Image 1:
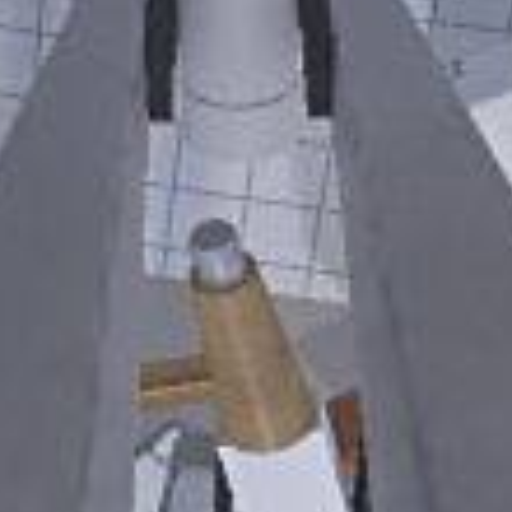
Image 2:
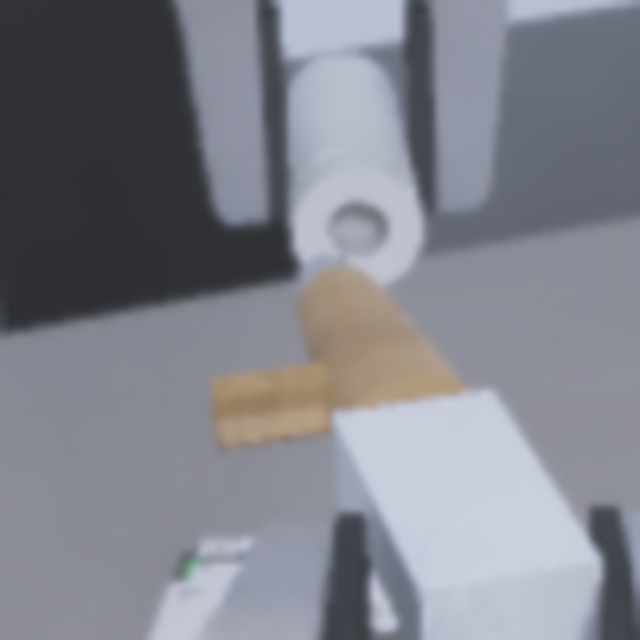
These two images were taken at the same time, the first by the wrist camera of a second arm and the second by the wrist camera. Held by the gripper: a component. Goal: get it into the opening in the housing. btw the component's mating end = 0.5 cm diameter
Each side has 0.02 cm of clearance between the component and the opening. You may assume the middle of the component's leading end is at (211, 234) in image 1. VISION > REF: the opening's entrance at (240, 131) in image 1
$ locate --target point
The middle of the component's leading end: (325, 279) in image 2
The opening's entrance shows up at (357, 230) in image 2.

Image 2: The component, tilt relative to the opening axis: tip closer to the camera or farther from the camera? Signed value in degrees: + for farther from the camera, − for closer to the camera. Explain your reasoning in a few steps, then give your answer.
Tip at (325, 279)
50 mm back along its center line: (506, 610)
If it were straight, that would be at (353, 575)
The difference has a component of 61.4 px farther from the camera
At about 13.91 px/mm, that's 61.4 / 13.91 = 4.4 mm
Its back end leans asin(4.4 / 50) = 5° that way, so its tip points closer to the camera
So: -5
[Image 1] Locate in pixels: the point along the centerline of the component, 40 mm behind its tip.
(289, 484)
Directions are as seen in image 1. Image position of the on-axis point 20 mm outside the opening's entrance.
(245, 292)
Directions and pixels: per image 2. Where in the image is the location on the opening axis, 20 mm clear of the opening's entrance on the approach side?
(369, 317)
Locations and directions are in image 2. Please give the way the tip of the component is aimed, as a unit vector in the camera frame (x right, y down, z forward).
[-0.32, -0.43, 0.84]
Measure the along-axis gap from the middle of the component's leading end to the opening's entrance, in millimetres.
12.1 mm
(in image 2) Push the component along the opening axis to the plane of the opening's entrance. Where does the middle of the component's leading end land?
(320, 229)
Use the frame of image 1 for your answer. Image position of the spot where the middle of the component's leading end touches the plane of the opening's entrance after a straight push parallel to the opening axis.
(207, 133)
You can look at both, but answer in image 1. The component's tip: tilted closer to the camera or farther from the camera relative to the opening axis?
Closer
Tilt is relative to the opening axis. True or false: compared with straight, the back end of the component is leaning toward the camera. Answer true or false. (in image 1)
false
